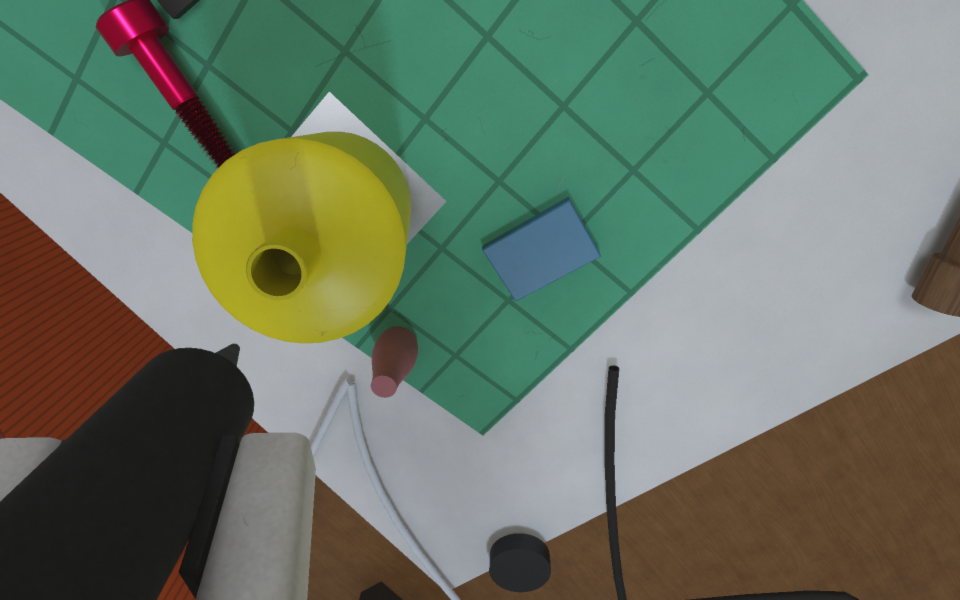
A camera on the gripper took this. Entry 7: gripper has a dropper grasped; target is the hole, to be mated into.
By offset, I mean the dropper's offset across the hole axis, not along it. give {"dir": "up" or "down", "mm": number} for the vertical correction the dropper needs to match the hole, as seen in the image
{"dir": "up", "mm": 6.5}
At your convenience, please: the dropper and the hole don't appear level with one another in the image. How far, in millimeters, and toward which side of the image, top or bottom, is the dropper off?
Toward the bottom, 6.5 mm
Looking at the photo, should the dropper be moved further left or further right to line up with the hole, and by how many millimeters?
Further right, 0.8 mm
